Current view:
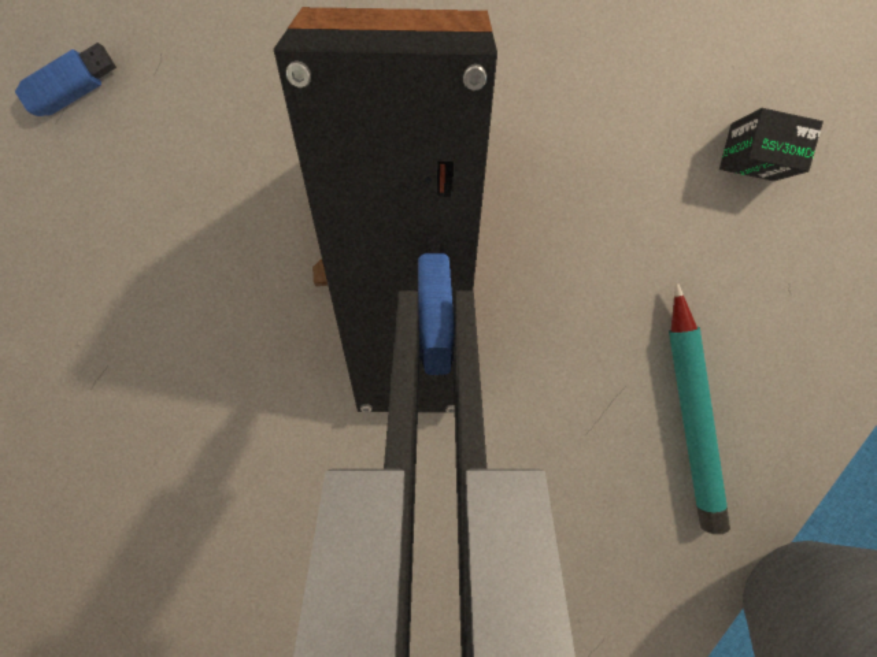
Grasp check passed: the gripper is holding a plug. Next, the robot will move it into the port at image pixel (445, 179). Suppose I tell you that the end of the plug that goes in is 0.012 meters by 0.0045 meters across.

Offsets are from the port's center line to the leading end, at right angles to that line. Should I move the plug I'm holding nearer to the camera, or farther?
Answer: I should move it nearer.
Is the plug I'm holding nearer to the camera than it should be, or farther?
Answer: It's farther than it should be.
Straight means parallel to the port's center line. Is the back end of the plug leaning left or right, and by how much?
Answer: Right, 2°
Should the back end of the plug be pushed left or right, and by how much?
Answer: Left, 2°
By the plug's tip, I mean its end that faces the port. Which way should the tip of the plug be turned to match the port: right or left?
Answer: Right
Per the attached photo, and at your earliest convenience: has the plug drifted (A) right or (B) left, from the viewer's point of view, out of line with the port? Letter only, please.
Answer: B
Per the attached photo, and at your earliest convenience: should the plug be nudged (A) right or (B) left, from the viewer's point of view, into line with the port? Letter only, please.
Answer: A
